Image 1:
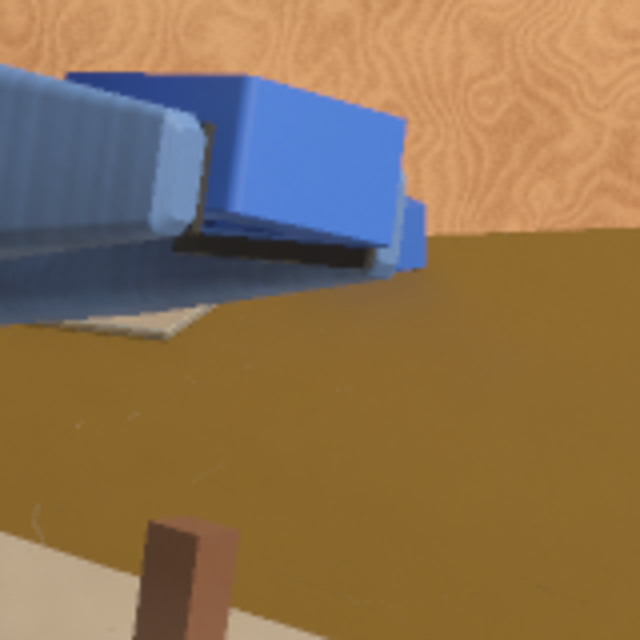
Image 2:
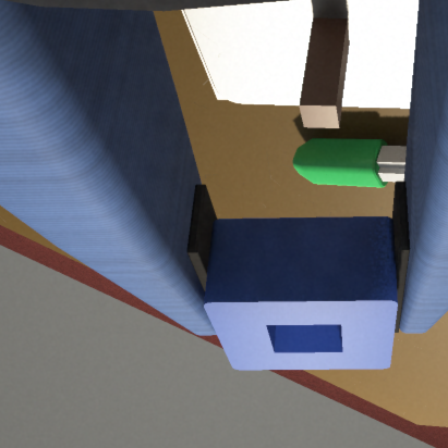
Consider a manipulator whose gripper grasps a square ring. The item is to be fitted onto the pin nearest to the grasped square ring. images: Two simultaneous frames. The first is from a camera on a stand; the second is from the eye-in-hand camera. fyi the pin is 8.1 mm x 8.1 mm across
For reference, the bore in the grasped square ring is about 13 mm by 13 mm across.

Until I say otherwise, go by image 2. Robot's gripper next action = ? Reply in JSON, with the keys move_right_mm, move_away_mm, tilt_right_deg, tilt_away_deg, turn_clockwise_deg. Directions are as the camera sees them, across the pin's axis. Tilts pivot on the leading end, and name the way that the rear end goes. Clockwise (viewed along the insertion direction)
{"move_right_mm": -1.7, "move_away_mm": 4.5, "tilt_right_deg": -5, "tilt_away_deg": 6, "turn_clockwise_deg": -4}

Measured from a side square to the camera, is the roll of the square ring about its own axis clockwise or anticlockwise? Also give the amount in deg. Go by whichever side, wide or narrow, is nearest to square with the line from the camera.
anticlockwise, 4°
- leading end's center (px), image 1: (219, 224)
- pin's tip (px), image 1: (194, 525)
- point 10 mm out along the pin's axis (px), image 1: (204, 445)
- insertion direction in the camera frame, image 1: [-0.13, 0.99, 0.04]
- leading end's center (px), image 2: (308, 261)
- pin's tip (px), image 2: (319, 117)
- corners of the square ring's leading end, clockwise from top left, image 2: (211, 217), (393, 215), (386, 296), (239, 297)
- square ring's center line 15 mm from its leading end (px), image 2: (306, 332)
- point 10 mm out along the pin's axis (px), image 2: (314, 155)
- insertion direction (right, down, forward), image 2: [0.11, -0.91, 0.41]
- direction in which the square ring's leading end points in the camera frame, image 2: [0.00, -0.87, 0.50]
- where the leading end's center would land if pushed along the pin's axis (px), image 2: (329, 105)
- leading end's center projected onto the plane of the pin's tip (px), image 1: (181, 516)

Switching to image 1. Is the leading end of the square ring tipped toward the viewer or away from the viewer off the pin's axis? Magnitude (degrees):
toward, 8°

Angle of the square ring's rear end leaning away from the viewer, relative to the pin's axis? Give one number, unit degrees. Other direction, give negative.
8
